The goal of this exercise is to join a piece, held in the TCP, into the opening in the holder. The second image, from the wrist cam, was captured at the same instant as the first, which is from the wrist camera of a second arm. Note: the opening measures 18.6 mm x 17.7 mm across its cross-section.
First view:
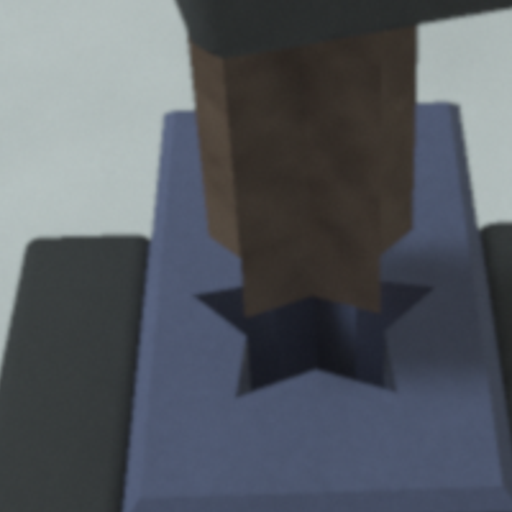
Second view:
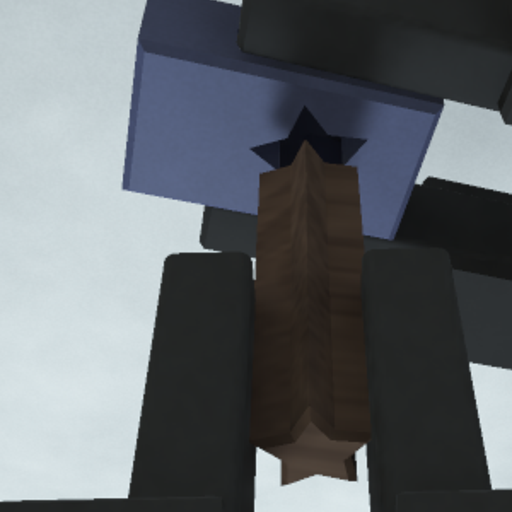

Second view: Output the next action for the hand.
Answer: It's lined up and straight, so push it straight in.
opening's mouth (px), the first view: (314, 318)
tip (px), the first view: (311, 263)
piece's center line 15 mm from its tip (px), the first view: (304, 86)
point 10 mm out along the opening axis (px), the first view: (310, 214)
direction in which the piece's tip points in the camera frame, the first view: [0.02, 0.69, 0.72]
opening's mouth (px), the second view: (309, 160)
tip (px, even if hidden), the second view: (309, 180)
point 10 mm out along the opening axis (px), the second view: (310, 198)
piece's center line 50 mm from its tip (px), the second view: (314, 428)
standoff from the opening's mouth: 0.53 cm
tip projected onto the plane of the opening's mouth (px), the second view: (309, 160)
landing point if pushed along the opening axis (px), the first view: (313, 317)
